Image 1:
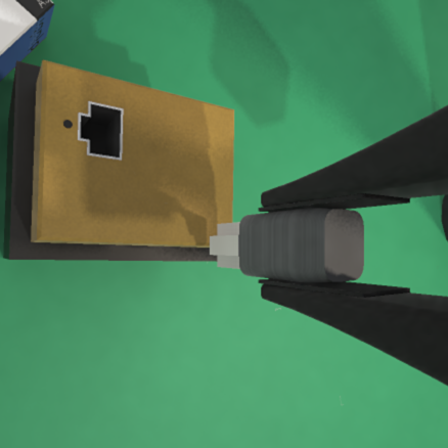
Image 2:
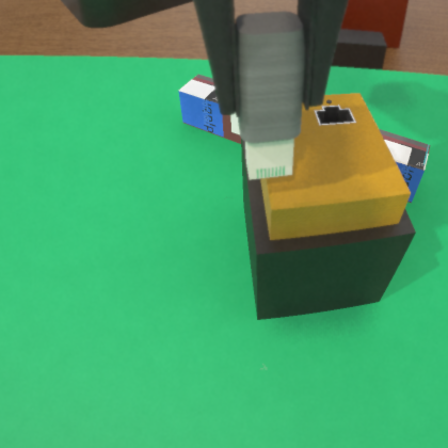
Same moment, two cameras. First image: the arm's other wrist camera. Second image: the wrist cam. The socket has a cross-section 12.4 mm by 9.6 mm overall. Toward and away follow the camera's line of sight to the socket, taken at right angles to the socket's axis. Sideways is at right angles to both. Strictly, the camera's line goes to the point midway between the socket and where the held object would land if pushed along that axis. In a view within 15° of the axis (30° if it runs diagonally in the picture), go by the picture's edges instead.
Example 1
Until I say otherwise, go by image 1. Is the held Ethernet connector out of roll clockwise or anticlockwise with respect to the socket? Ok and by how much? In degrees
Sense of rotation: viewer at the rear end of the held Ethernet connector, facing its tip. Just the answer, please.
Anticlockwise, 2 degrees
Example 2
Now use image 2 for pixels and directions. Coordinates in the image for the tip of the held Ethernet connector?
(268, 169)
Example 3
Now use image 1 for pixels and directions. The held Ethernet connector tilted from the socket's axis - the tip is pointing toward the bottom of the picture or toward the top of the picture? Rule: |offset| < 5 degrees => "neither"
neither
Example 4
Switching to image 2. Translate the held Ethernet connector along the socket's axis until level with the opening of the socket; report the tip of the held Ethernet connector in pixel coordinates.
(268, 189)
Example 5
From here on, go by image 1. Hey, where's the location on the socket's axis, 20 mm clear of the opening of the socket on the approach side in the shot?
(128, 106)
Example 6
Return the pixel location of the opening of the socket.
(105, 131)
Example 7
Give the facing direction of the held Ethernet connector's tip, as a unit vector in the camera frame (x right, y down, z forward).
[-0.57, 0.00, 0.82]
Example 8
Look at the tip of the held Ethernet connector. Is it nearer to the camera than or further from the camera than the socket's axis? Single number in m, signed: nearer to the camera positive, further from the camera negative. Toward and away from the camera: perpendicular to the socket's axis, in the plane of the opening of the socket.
-0.0167
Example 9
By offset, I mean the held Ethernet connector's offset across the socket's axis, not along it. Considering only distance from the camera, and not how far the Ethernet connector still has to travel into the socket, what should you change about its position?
Move it closer to the camera
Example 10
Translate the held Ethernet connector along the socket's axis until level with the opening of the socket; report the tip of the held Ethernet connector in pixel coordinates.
(213, 246)
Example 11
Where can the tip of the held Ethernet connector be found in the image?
(227, 245)
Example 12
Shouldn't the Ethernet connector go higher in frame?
Yes
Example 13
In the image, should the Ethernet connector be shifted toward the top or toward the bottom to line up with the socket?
Toward the top
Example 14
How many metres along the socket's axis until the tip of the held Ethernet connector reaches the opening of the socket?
0.0083 m
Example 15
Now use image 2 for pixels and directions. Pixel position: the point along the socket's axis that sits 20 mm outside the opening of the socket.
(341, 68)
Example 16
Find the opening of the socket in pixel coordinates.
(334, 116)
